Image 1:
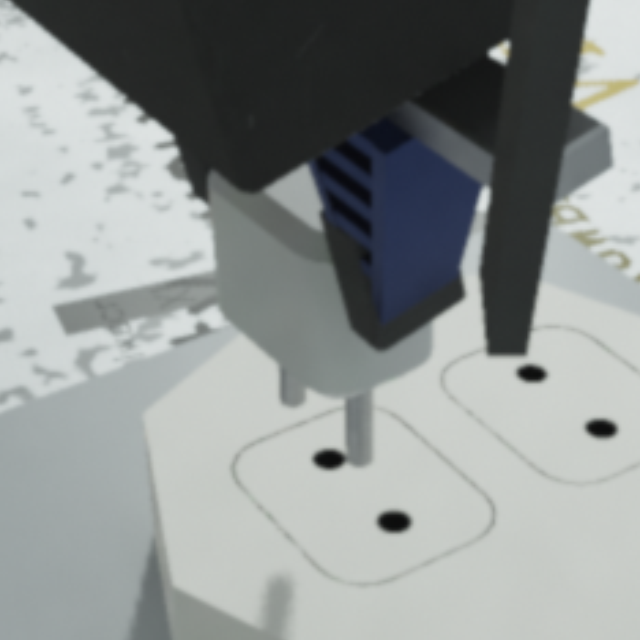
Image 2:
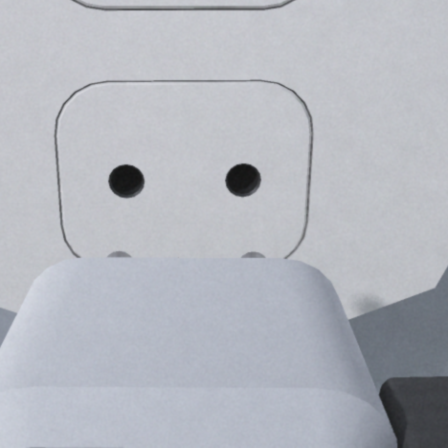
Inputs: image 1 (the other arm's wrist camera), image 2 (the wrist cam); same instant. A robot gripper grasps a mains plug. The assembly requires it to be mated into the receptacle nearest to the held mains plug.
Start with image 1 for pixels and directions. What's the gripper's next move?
Move the mains plug 5.8 mm to the right and 3.8 mm away from the viewer. Then guide it straight in.
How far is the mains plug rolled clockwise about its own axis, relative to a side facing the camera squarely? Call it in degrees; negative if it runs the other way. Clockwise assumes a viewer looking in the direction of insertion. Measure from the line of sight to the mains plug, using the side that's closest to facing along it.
-32
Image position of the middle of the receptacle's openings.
(361, 489)
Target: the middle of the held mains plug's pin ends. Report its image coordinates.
(325, 430)
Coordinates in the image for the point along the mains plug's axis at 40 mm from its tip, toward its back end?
(319, 205)
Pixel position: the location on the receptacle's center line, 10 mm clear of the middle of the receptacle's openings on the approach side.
(362, 442)
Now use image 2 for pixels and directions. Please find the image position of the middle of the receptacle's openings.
(185, 180)
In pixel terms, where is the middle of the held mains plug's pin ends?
(186, 263)
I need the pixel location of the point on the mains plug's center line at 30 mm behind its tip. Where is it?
(180, 406)
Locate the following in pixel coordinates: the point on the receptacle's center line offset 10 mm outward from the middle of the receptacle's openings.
(186, 203)
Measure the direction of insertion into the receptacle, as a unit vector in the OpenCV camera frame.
[-0.03, -0.31, 0.95]
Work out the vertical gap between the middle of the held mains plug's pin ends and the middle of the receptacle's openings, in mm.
15.5 mm
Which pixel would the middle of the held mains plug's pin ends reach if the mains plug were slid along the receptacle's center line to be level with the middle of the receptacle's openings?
(184, 220)
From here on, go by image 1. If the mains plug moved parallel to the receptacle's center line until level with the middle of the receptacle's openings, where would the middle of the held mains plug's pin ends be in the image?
(325, 504)
